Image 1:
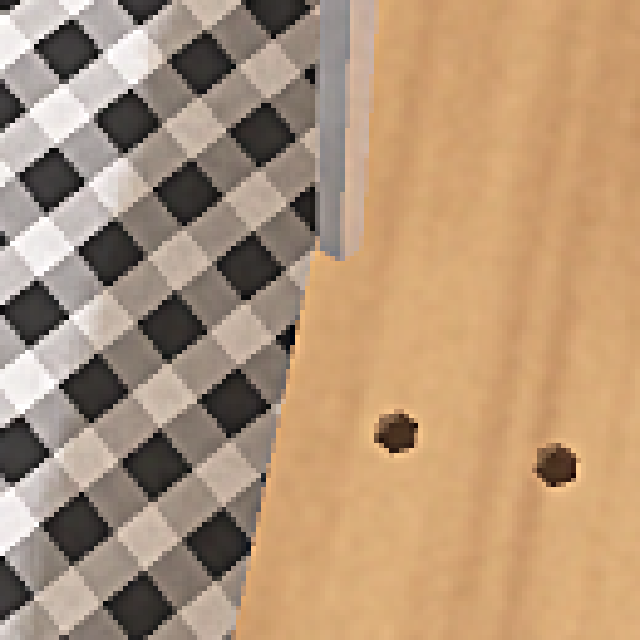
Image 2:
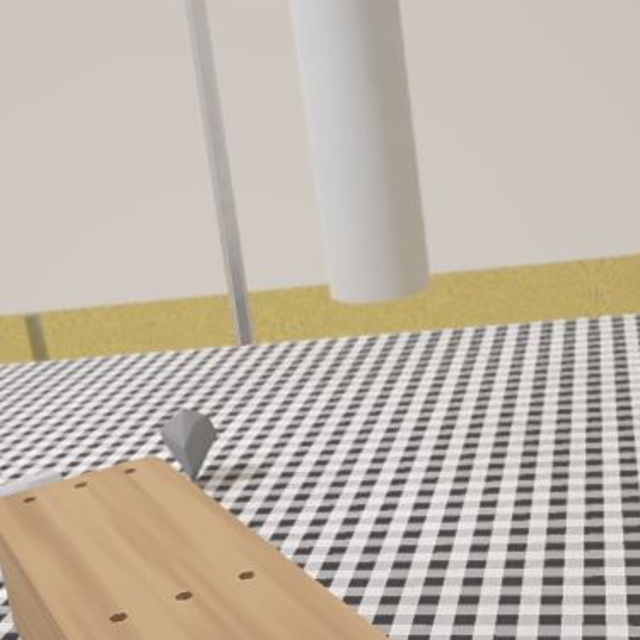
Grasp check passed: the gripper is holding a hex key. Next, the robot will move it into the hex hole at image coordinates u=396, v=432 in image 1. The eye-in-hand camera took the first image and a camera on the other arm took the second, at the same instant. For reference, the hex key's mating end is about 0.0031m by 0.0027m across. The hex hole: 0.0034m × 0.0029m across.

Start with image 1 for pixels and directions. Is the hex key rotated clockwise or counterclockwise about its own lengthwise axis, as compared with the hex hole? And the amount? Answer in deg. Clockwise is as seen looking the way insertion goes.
Can't tell exactly from this view: probably between 3° counterclockwise and 30° counterclockwise. A closer look or another angle would help.
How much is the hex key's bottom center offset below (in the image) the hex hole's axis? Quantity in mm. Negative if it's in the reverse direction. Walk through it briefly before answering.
Bottom at (339, 237), hex hole at (396, 432)
Gap along the axis ≈ 40.5 mm
Pushed straight in, it lands at (326, 385)
Its miss has a component of 47.5 px up in the image
Scale that way ≈ 13.68 px/mm
Offset = 47.5 / 13.68 = 3.5 mm
Answer: -3.5
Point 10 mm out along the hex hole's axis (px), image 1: (402, 402)
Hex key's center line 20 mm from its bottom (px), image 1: (342, 140)
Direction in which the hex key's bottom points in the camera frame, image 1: [0.03, 0.35, 0.94]
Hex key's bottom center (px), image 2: (245, 344)
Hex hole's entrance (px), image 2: (247, 575)
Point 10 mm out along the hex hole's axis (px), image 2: (237, 522)
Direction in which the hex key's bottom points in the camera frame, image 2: [0.15, 0.95, 0.28]
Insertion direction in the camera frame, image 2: [0.16, 0.95, 0.28]
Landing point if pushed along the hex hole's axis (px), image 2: (282, 570)
